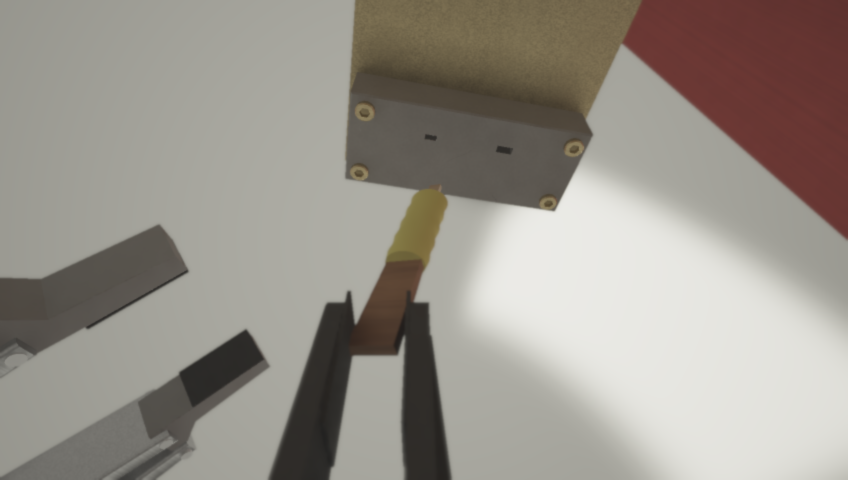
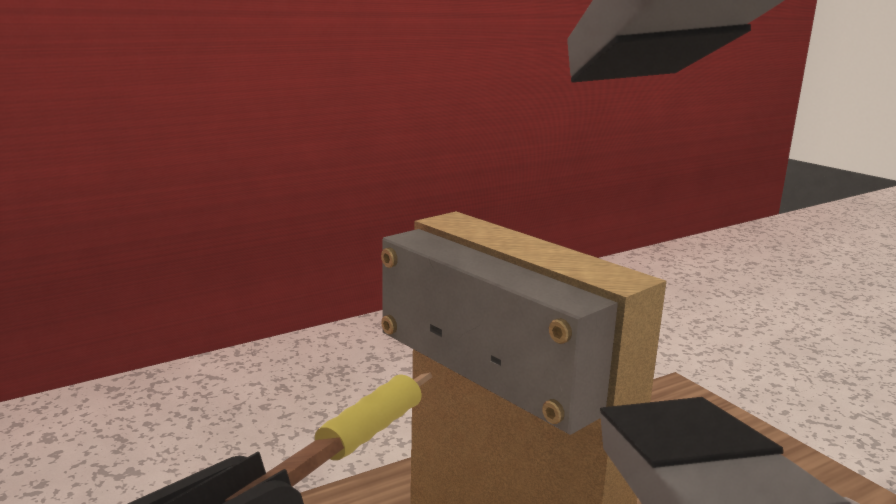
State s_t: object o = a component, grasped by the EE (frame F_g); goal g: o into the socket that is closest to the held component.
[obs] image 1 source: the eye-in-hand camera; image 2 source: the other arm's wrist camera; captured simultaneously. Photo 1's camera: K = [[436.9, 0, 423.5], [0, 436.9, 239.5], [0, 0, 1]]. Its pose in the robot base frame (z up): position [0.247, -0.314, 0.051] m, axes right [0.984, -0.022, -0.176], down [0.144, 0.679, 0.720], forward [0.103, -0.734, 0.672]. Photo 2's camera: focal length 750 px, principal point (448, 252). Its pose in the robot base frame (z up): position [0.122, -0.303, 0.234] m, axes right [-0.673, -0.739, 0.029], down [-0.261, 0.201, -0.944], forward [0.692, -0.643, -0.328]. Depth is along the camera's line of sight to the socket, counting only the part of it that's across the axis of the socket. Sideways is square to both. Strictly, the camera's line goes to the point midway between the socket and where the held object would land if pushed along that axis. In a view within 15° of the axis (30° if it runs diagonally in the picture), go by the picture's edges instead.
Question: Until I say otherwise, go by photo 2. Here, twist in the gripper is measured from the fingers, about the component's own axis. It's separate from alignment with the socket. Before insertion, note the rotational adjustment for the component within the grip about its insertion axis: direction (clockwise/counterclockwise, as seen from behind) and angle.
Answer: Clockwise, 16°
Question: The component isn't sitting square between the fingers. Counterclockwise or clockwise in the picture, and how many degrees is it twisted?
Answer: Counterclockwise, 16°
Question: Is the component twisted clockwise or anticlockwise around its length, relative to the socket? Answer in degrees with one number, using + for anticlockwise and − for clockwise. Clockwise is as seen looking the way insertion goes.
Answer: 27
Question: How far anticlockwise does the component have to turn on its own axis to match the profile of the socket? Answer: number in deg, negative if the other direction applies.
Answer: -27
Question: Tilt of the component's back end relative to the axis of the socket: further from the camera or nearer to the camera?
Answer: Nearer
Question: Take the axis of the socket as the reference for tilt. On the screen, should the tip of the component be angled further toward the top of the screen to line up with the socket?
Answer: No
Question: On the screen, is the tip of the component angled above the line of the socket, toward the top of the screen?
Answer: Yes
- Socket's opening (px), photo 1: (430, 137)
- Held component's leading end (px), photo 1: (435, 186)
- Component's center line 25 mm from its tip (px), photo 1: (417, 232)
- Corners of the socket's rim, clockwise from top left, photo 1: (425, 134), (437, 136), (435, 140), (424, 138)
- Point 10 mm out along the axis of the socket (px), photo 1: (430, 152)
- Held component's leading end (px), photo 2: (427, 375)
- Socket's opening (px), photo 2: (495, 360)
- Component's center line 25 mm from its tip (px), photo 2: (368, 416)
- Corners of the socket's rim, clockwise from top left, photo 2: (490, 355), (500, 360), (500, 366), (490, 361)
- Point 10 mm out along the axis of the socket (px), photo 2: (471, 370)
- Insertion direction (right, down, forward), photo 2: [0.74, -0.20, 0.64]
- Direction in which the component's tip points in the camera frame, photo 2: [0.58, -0.30, 0.75]
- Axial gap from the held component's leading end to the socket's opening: 25.4 mm
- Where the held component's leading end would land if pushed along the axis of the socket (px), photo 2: (490, 349)
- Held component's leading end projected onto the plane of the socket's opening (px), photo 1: (435, 145)
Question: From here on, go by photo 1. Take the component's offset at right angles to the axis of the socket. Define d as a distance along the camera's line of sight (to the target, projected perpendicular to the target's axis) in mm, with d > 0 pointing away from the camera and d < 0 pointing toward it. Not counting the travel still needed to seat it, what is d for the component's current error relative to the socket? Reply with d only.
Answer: 3.1
